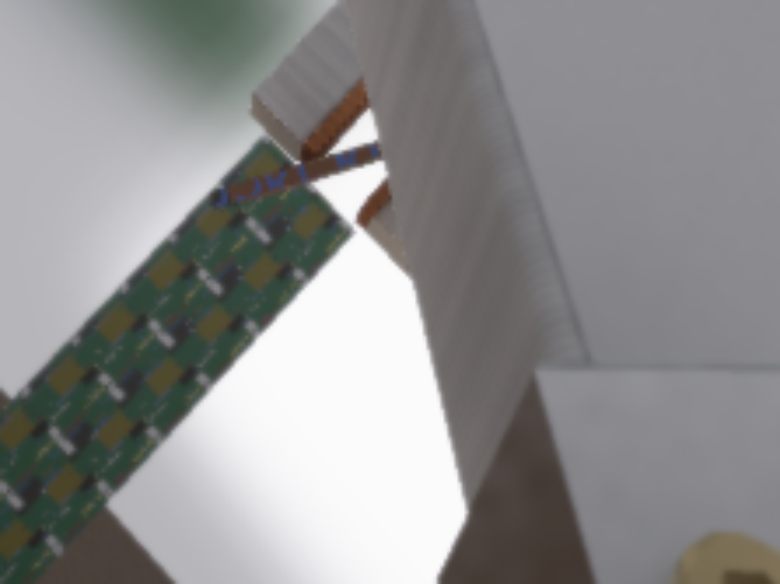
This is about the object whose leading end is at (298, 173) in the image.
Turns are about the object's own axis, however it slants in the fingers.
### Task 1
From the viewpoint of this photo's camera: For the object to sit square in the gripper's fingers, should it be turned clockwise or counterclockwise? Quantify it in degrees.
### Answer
Counterclockwise, 28°

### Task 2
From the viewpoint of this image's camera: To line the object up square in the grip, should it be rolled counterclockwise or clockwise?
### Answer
Counterclockwise
